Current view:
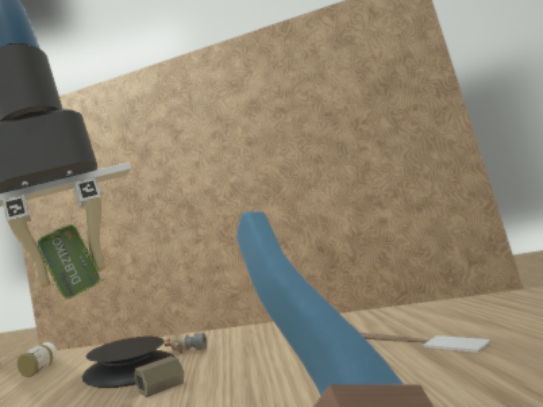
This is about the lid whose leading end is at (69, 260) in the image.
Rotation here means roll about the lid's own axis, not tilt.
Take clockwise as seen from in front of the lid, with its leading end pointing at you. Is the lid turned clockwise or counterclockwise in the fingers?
Counterclockwise
